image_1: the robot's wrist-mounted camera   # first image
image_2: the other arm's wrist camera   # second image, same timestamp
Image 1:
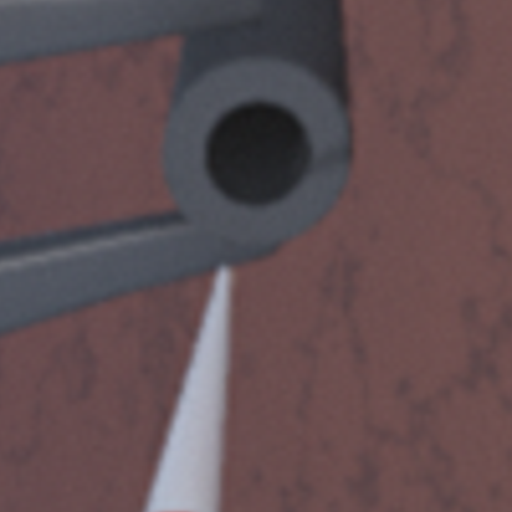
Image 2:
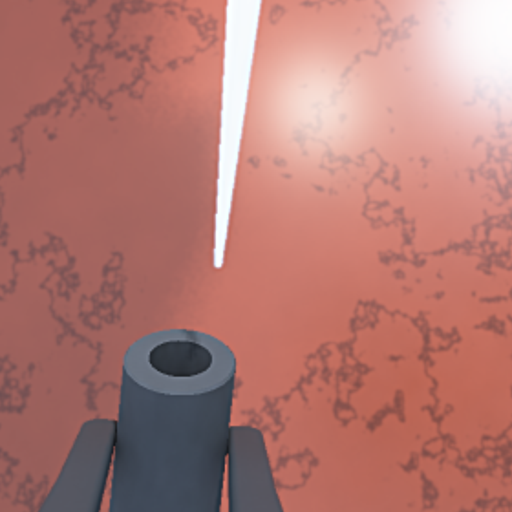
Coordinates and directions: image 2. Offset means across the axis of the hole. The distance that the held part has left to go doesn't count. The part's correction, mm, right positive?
-4.2 mm

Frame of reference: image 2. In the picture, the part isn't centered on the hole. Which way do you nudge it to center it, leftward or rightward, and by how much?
Leftward, 4.2 mm

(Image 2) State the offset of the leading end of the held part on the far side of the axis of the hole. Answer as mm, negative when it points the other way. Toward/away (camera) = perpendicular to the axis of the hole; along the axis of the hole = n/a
-2.7

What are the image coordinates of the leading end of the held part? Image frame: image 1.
(226, 273)

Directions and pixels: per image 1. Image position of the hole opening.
(258, 153)

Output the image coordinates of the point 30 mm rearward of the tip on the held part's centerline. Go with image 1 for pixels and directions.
(196, 438)

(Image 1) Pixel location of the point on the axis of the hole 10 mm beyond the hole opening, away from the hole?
(255, 192)

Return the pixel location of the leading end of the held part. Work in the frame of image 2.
(217, 264)

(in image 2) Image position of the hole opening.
(180, 358)

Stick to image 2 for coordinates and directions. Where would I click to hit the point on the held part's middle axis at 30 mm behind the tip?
(237, 72)

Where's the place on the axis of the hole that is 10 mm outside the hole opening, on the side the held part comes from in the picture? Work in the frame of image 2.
(187, 297)

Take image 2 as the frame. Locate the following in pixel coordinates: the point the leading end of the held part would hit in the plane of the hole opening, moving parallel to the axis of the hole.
(206, 369)

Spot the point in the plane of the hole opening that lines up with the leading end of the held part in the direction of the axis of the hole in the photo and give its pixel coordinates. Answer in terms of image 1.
(232, 202)
